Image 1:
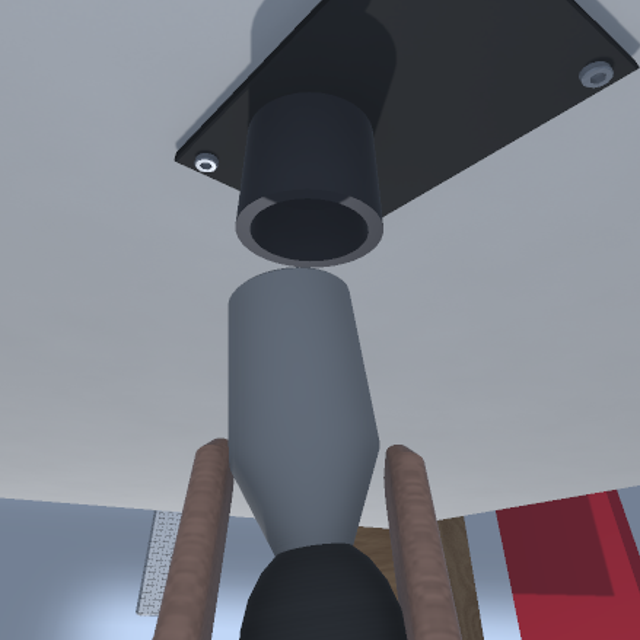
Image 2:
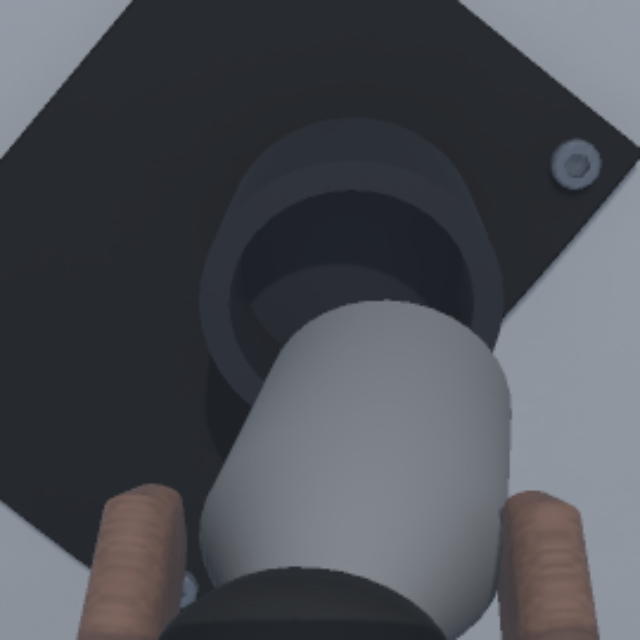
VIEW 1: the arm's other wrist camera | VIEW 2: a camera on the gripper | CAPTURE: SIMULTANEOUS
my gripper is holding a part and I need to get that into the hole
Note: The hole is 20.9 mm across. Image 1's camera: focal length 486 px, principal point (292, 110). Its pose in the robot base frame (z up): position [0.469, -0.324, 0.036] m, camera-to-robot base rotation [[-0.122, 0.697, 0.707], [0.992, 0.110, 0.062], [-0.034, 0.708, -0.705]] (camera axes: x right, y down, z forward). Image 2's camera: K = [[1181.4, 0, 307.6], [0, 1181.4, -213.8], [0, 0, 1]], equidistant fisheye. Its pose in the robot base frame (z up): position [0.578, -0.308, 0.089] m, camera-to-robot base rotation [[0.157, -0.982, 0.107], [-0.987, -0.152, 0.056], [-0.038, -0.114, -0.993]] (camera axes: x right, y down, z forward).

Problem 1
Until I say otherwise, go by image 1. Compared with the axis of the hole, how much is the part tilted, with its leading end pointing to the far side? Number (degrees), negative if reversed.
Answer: 5
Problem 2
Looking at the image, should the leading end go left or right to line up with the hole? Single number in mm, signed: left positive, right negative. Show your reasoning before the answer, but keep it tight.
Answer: Leading end at (289, 298), hole at (308, 232)
Gap along the axis ≈ 13.6 mm
Pushed straight in, it lands at (292, 221)
Its miss has a component of 17.0 px left
Scale that way ≈ 5.73 px/mm
Offset = 17.0 / 5.73 = 3.0 mm
Answer: -3.0
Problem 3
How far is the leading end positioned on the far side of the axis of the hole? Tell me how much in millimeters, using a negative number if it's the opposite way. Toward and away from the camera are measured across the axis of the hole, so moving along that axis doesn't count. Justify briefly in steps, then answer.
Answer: Image 1: leading end at (289, 298), hole at (308, 232)
Image 2: leading end at (388, 406), hole at (351, 306)
Let g be the gap along the axis, d the offset away from image 1's camera, and s the offset to the right in image 1
s ≈ -3.0 mm
In image 1 it looks 9.9 mm out along the axis: 0.86 g + 0.51 d + 0.01 s = 9.9
In image 2 it looks 7.9 mm out along the axis: 0.32 g - 0.95 d - 0.03 s = 7.9
Solving: g = 13.7 mm, d = -3.6 mm
Answer: -3.6
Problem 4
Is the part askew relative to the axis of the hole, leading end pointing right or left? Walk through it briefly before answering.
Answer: Leading end at (289, 298)
30 mm back along its center line: (315, 566)
If it were straight, that would be at (278, 570)
The difference has a component of 37.3 px right
At about 9.35 px/mm, that's 37.3 / 9.35 = 4.0 mm
Its back end leans asin(4.0 / 30) = 8° that way, so its leading end points left
Answer: Left
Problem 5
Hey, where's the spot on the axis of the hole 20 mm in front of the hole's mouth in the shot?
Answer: (307, 352)
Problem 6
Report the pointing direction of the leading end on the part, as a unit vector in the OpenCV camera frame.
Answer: [-0.10, -0.65, 0.76]
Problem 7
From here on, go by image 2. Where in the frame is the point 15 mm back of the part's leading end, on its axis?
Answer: (361, 510)
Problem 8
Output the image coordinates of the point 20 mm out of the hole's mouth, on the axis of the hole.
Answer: (350, 395)
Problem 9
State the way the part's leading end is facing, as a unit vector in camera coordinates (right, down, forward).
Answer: [0.17, 0.04, 0.98]
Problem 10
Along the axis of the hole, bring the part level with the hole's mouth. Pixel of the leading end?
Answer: (384, 345)
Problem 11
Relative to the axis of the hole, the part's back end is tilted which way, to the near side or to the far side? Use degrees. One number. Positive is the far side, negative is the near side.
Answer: 4
